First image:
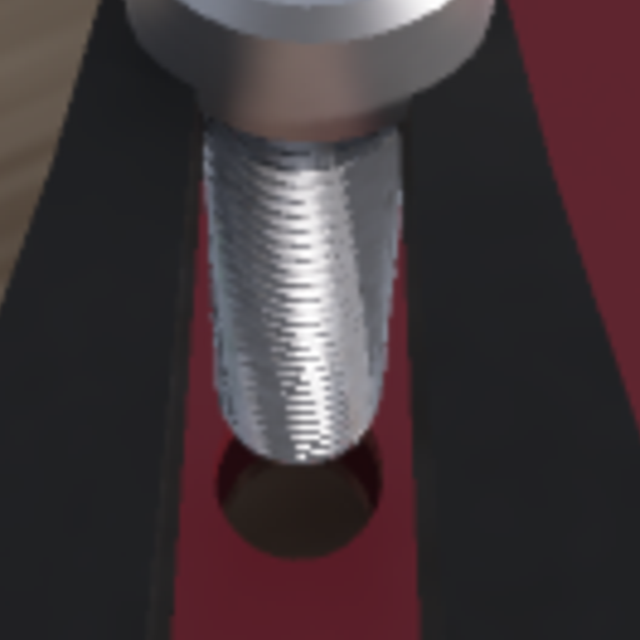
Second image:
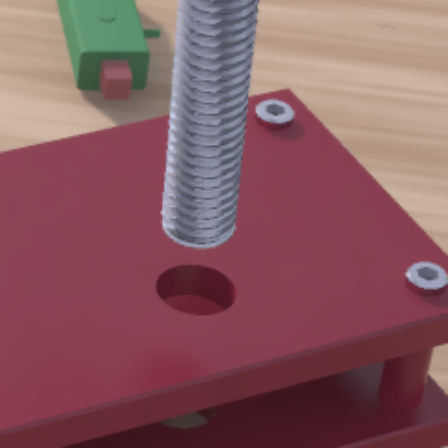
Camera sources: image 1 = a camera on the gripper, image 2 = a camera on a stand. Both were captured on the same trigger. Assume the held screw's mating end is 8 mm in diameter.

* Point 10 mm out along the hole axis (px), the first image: x=298, y=432
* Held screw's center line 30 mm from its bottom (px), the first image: x=305, y=125
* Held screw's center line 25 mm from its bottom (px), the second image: x=215, y=39
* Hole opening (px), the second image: x=196, y=289
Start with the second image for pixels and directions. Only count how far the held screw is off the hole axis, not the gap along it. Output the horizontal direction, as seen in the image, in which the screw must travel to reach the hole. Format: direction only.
right
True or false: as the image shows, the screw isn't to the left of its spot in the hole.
False
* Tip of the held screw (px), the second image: x=198, y=225
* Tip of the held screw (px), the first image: x=298, y=387
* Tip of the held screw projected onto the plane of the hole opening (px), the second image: x=186, y=299
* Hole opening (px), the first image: x=298, y=472
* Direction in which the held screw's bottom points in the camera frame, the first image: [0.01, 0.52, 0.86]
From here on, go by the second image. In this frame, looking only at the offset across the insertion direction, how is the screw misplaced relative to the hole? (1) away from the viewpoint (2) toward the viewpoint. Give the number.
2
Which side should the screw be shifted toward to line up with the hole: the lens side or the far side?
the far side
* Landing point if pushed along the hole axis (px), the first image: x=298, y=430
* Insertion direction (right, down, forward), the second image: [-0.05, 0.78, 0.63]
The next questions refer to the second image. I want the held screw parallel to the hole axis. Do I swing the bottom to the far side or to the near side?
Near side
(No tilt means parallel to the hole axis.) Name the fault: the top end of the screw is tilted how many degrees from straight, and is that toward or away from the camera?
6 degrees toward the camera
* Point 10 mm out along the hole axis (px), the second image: x=207, y=216
